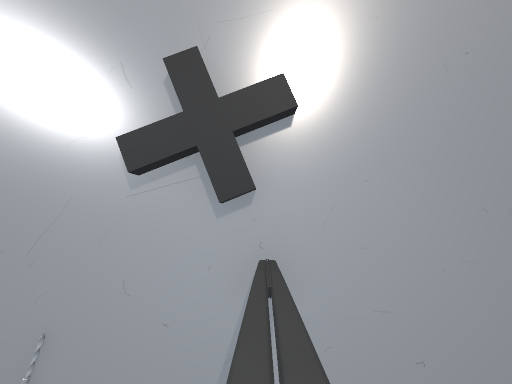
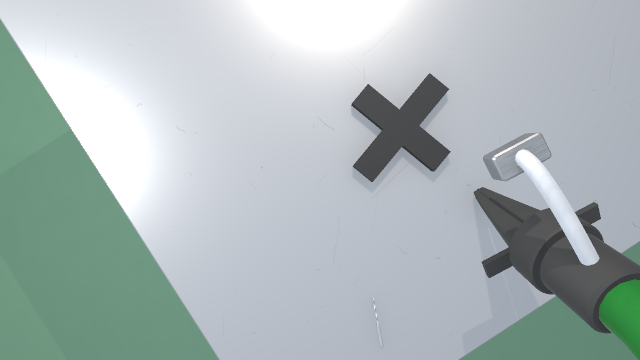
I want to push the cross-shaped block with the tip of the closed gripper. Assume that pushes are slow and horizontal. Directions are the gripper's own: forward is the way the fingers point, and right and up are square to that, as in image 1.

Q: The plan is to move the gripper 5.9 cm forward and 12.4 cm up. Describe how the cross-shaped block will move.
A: It slides, and turns counterclockwise by about 20° (seen from above).

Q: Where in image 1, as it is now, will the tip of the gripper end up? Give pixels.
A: (266, 95)
